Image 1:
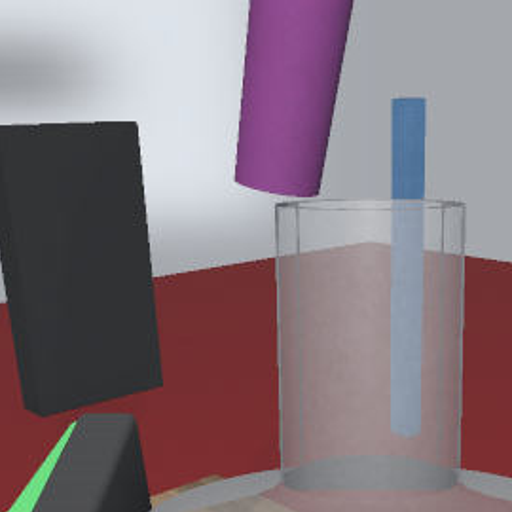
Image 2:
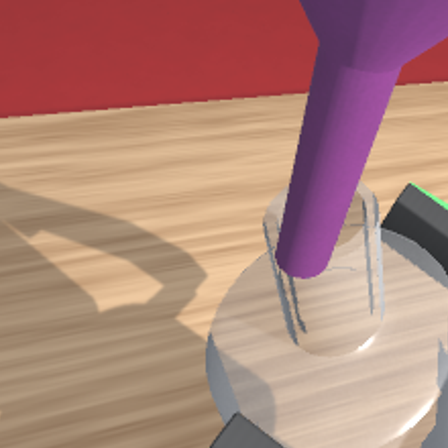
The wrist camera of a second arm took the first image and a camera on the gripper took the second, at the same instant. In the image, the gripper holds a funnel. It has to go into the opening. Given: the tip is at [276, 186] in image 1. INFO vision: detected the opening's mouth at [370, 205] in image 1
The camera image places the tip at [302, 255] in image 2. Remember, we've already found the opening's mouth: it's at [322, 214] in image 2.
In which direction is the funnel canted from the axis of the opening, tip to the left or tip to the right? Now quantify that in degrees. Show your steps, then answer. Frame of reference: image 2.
Tip at [302, 255]
30 mm back along its center line: [340, 127]
If it were straight, that would be at [278, 127]
The difference has a component of 60.4 px to the right
At about 7.0 px/mm, that's 60.4 / 7.0 = 8.6 mm
Its back end leans asin(8.6 / 30) = 17° that way, so its tip points to the left
=> 17° left
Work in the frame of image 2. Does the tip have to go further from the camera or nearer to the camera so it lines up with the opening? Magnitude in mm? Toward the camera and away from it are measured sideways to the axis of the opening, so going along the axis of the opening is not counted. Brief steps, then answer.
Image 2: tip at [302, 255], opening at [322, 214]
Image 1: tip at [276, 186], opening at [370, 205]
Let g be the gap along the axis, d the offset away from image 2's camera, and s the offset to the right in image 2
s ≈ -4.6 mm
In image 2 it looks -6.3 mm out along the axis: 0.66 g + 0.75 d + 0.02 s = -6.3
In image 1 it looks 2.0 mm out along the axis: 1.0 g - 0.04 d + 0.04 s = 2.0
Solving: g = 1.8 mm, d = -9.9 mm
=> 9.9 mm further
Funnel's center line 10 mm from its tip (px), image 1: [289, 90]
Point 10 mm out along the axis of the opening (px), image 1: [370, 112]
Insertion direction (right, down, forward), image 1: [0.00, 0.98, 0.21]
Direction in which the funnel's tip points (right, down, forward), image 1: [-0.17, 0.89, 0.43]
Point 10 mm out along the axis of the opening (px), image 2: [316, 178]
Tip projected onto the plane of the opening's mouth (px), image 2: [303, 262]
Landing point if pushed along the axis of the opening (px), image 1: [277, 203]
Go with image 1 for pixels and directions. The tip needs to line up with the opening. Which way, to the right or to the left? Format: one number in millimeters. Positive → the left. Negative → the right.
-10.5
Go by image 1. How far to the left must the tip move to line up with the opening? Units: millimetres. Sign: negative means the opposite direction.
-10.5
